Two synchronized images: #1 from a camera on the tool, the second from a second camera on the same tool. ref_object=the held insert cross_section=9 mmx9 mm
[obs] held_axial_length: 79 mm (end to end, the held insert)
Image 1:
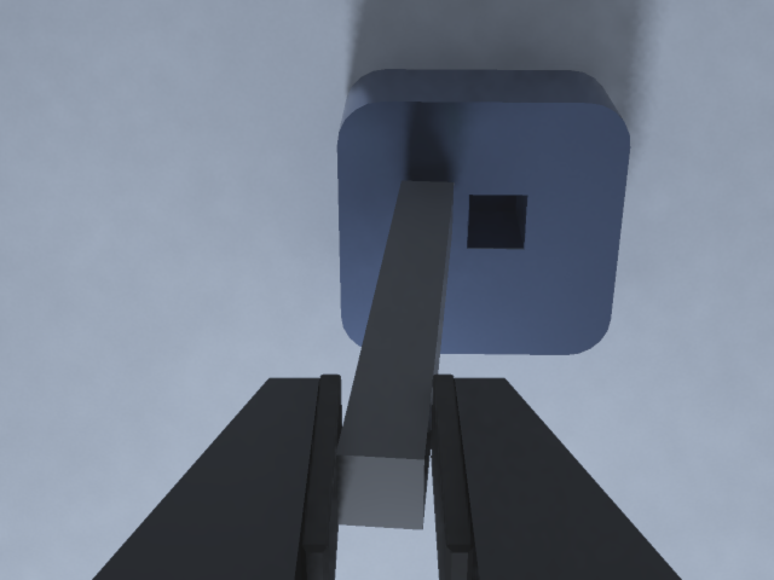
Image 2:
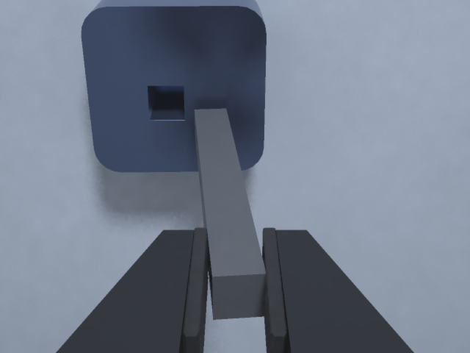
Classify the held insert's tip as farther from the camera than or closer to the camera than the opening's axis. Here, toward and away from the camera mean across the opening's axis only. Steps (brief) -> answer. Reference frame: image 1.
Image 1: tip at x=427, y=205, opening at x=497, y=222
Image 2: tip at x=210, y=123, opening at x=166, y=103
Let g be the gap along the axis, d the offset away from image 1's camera, and s the offset to the right in image 1
s ≈ -11.9 mm
In image 1 it looks -5.0 mm out along the axis: 0.39 g + 0.92 d + 0.08 s = -5.0
In image 2 it looks 2.8 mm out along the axis: 0.35 g - 0.87 d + 0.35 s = 2.8
Solving: g = 4.4 mm, d = -6.3 mm
Answer: Closer
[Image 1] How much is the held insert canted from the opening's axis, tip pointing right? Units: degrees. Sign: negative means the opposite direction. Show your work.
Tip at x=427, y=205
50 mm back along its center line: x=403, y=351
If it were straight, that would be at x=430, y=351
The difference has a component of 27.2 px left
At about 7.79 px/mm, that's 27.2 / 7.79 = 3.5 mm
Its tail end leans asin(3.5 / 50) = 4° that way, so its tip points right
Answer: 4
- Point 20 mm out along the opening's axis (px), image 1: x=506, y=270
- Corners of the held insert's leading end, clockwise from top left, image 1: x=401, y=180, x=453, y=182, x=452, y=230, x=401, y=228
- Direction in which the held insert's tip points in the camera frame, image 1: [0.10, -0.45, 0.89]
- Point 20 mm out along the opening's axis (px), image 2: x=160, y=129
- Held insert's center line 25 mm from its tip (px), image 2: x=216, y=161
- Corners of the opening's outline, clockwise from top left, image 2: x=147, y=86, x=183, y=86, x=184, y=119, x=149, y=120
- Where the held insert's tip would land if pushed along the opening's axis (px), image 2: x=210, y=118
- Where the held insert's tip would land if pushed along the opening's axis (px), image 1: x=426, y=196
